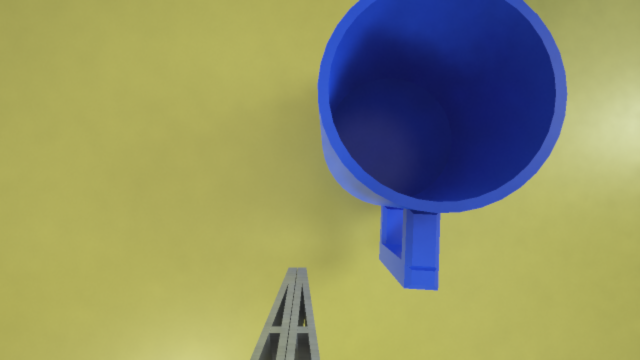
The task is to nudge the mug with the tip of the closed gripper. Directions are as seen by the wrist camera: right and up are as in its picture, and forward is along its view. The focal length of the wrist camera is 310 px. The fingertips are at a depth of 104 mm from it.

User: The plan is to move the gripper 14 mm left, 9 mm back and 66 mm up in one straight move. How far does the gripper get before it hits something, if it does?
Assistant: All the way

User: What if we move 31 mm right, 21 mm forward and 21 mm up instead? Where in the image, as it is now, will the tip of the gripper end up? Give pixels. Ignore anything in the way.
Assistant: (378, 214)

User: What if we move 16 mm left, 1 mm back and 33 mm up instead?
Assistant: (251, 187)

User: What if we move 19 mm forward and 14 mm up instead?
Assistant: (301, 232)

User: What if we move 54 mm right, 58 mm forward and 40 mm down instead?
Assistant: (409, 323)

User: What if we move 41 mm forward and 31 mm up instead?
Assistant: (304, 188)

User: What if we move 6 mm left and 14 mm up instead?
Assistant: (281, 242)

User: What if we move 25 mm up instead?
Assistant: (298, 208)
